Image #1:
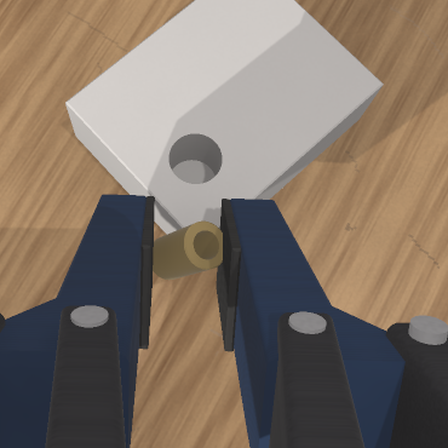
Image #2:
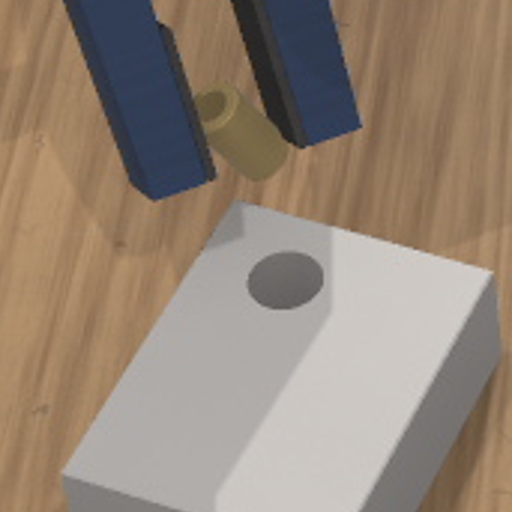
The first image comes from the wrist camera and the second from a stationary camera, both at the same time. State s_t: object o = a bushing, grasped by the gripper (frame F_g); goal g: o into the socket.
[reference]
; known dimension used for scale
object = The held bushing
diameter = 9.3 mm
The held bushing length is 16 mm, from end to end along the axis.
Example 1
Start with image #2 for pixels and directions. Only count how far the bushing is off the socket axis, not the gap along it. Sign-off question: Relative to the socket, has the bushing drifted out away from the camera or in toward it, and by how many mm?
Out away from the camera, 24.0 mm
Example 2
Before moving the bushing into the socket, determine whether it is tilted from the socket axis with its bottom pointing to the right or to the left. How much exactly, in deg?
25.2 degrees right
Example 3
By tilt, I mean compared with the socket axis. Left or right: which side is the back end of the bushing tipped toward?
Left
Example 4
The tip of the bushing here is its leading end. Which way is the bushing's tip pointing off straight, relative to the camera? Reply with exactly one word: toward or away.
away
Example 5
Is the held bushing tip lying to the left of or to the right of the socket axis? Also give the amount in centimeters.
0.03 cm left
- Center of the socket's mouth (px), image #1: (195, 158)
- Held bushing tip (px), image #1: (168, 257)
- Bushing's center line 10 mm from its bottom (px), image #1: (190, 250)
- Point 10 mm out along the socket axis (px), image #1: (198, 141)
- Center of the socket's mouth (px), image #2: (285, 280)
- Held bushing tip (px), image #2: (264, 155)
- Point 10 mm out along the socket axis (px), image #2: (279, 238)
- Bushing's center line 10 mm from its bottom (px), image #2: (231, 125)
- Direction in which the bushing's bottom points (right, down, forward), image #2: [0.42, 0.56, 0.72]
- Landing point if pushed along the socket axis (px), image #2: (266, 168)
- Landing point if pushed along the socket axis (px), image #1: (168, 260)
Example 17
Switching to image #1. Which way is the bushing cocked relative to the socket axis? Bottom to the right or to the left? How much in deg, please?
25.6 degrees left
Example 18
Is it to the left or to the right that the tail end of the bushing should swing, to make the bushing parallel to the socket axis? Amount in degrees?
25.6 degrees left
